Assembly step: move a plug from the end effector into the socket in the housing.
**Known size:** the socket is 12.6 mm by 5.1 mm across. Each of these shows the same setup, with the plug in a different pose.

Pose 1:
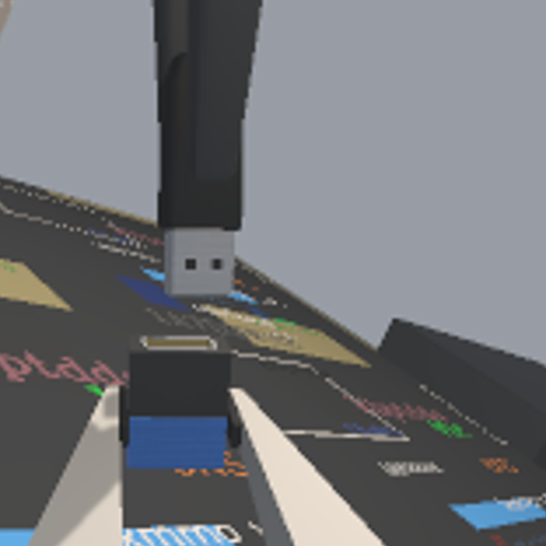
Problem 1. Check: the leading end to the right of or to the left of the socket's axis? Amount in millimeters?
3.2 mm right
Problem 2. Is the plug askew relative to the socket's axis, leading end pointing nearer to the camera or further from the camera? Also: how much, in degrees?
10° nearer
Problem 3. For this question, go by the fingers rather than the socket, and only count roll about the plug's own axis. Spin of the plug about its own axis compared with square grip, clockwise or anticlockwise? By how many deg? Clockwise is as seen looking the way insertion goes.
0°
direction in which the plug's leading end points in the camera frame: [-0.01, 0.99, 0.12]

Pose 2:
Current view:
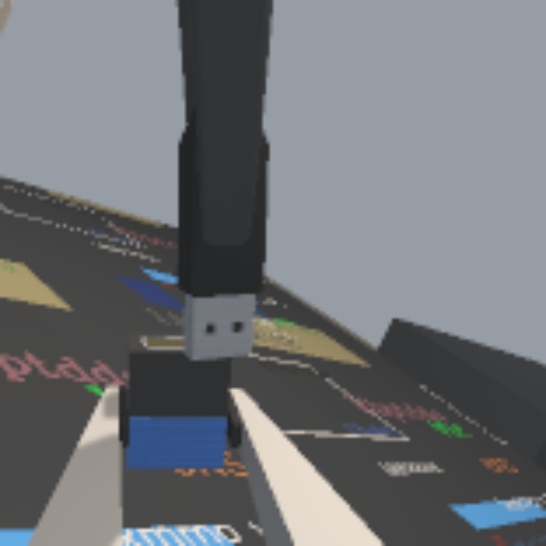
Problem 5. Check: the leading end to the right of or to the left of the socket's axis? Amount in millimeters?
7.4 mm right
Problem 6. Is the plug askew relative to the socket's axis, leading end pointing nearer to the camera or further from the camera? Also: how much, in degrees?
0°
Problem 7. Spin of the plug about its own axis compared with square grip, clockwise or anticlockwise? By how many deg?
16° anticlockwise
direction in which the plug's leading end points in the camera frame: [0.01, 0.96, 0.29]

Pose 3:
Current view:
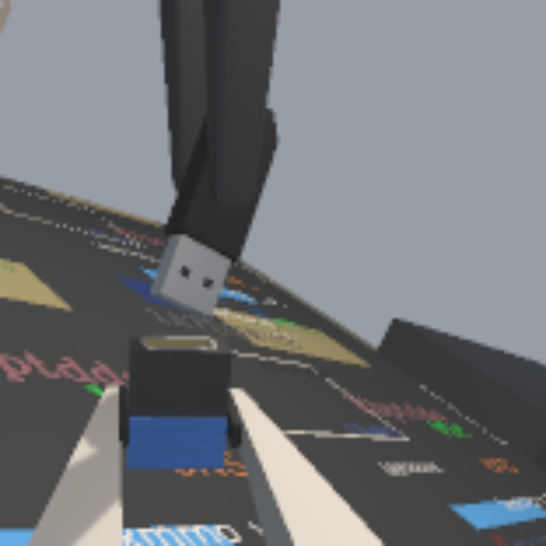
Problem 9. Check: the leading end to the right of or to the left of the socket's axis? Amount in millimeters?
0.0 mm
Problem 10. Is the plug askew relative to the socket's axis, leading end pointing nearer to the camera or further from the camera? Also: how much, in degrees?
27° nearer
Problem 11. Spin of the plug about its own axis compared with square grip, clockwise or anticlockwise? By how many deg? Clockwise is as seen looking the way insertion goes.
0°
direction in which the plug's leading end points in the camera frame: [-0.35, 0.93, -0.13]

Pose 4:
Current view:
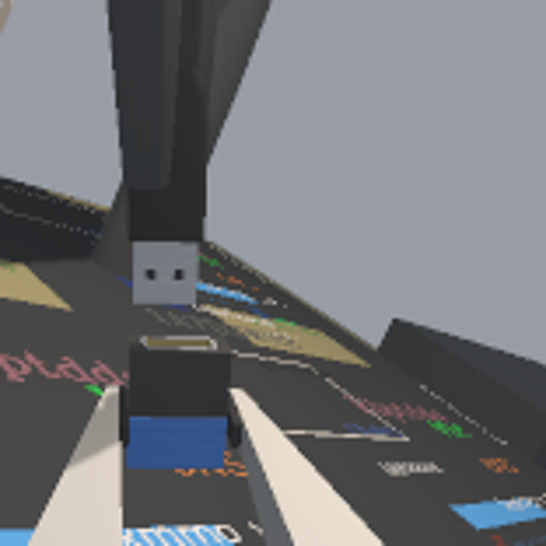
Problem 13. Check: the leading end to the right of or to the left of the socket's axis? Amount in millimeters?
3.2 mm left
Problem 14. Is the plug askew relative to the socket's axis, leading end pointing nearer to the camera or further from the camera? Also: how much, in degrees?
3° nearer
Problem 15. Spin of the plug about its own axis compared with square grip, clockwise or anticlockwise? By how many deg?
24° anticlockwise
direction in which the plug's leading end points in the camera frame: [-0.01, 0.97, 0.23]

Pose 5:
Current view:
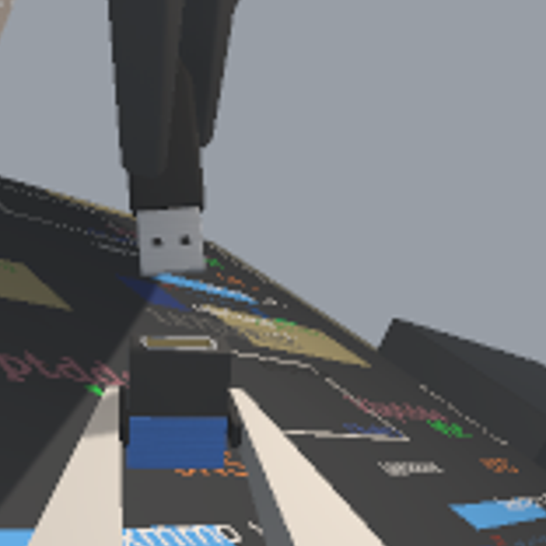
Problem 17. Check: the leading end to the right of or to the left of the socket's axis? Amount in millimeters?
1.7 mm left
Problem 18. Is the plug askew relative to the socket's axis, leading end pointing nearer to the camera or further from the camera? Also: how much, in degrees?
21° nearer
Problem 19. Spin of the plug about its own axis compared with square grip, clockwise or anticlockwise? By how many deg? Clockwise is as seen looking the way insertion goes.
32° anticlockwise
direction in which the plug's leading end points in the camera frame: [0.07, 0.99, -0.09]

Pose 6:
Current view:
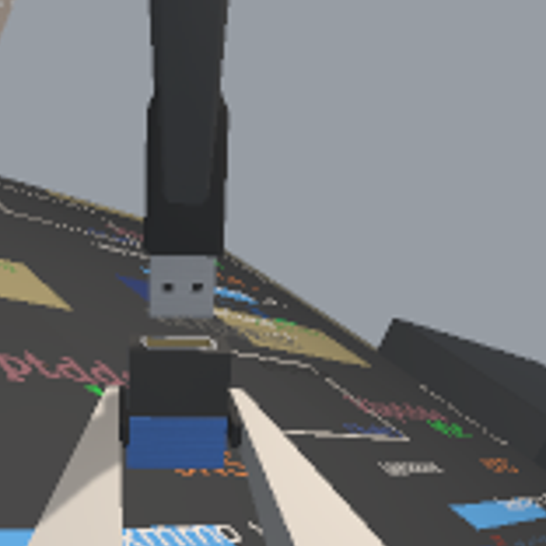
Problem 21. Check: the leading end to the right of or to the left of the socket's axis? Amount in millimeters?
0.0 mm
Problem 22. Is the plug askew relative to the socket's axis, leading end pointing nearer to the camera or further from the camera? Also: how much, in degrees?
0°
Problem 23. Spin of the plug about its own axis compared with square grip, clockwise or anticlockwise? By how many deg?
0°
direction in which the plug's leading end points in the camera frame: [-0.01, 0.96, 0.28]

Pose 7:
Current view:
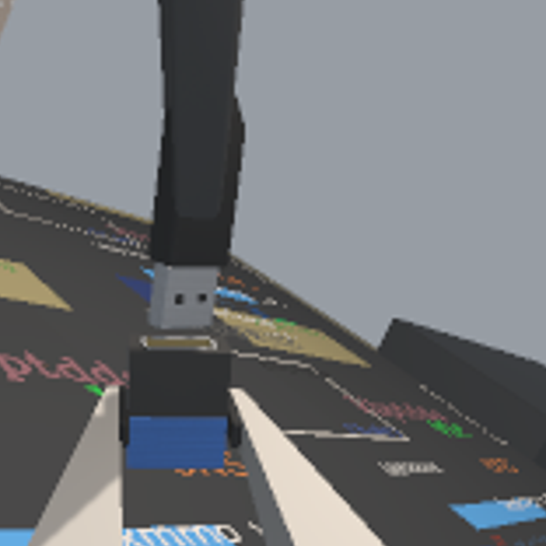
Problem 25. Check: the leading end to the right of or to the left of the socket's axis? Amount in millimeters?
0.0 mm
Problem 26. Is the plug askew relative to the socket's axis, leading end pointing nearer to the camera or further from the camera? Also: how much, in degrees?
2° nearer
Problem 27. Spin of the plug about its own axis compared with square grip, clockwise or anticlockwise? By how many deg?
32° anticlockwise
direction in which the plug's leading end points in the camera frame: [-0.10, 0.96, 0.25]

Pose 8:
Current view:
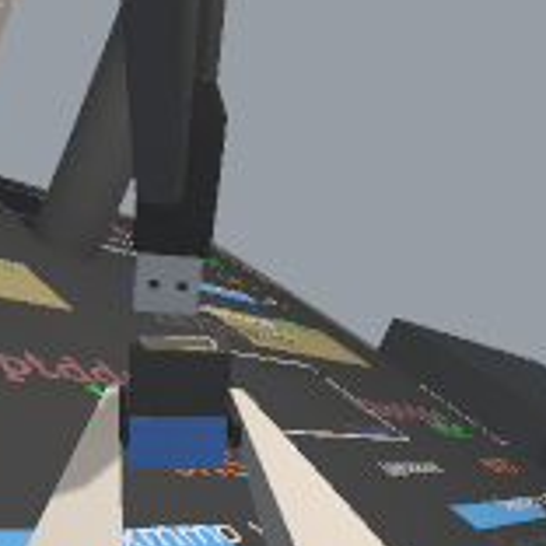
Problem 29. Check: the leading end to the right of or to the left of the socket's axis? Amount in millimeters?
3.2 mm left
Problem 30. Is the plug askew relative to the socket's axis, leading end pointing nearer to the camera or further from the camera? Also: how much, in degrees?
6° further
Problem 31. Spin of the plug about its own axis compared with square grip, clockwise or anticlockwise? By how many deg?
22° anticlockwise
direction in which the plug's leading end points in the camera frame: [-0.08, 0.92, 0.39]
